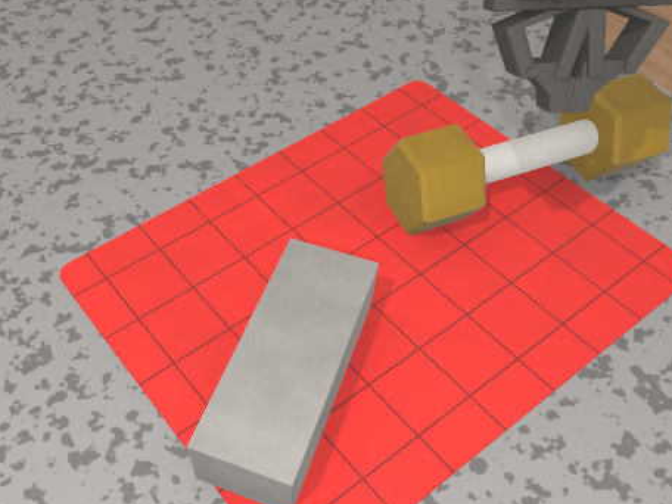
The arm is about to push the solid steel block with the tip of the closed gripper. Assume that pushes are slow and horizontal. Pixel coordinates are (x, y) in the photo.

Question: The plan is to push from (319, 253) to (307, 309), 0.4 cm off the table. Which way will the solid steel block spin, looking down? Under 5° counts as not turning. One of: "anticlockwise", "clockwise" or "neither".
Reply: neither
